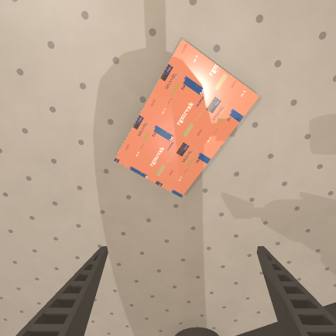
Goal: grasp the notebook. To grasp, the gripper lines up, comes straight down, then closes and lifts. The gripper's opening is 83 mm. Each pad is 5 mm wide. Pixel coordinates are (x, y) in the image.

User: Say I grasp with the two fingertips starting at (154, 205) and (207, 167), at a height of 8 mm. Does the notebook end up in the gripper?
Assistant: No
